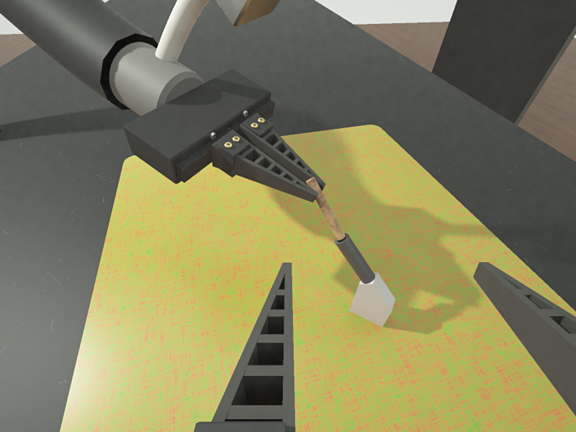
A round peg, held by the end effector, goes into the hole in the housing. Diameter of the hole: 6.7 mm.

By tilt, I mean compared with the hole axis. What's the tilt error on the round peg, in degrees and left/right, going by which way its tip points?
6° left
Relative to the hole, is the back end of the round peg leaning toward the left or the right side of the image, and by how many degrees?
Toward the right side, 6 degrees
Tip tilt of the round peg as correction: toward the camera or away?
As correction, the tip should be tilted 5° away from the camera.
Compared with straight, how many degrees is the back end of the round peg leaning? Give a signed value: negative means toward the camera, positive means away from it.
+5°
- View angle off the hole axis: 61 degrees
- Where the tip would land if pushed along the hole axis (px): (342, 239)
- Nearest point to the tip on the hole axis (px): (340, 237)
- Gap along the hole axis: 1.7 mm
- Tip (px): (341, 237)
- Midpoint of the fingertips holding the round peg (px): (319, 193)
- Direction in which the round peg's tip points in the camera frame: [0.48, 0.84, 0.24]
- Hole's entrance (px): (341, 238)
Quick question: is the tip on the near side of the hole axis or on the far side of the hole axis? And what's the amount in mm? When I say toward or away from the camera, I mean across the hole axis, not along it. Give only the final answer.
Near side, 1.3 mm
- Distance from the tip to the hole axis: 1.3 mm
